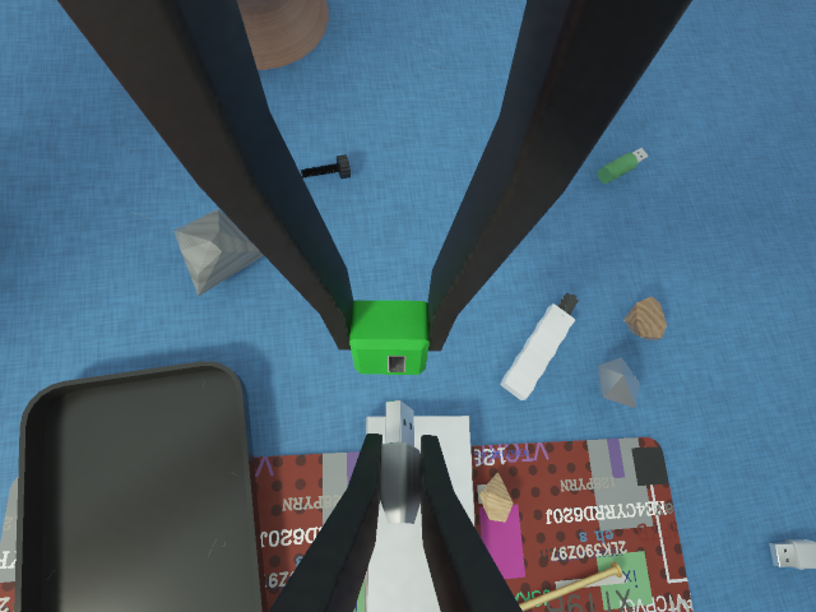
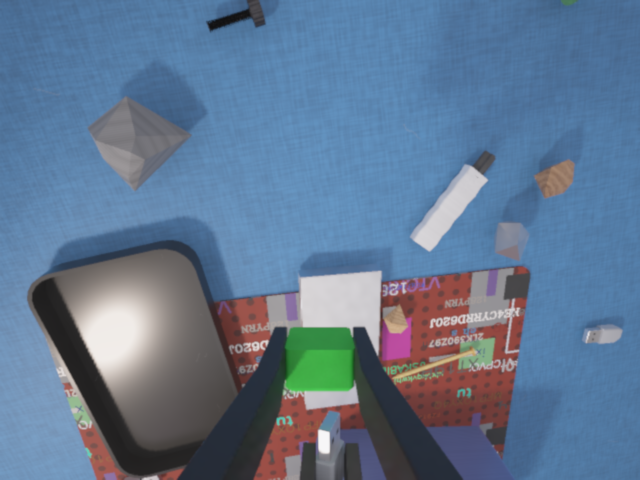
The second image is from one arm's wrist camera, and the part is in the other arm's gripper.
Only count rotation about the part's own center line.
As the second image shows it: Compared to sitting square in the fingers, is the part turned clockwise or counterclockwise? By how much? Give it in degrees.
Clockwise, 21°
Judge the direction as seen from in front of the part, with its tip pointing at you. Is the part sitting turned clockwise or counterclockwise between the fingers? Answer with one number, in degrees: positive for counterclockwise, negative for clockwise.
-21
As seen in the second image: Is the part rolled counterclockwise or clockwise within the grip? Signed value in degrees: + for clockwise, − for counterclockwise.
21
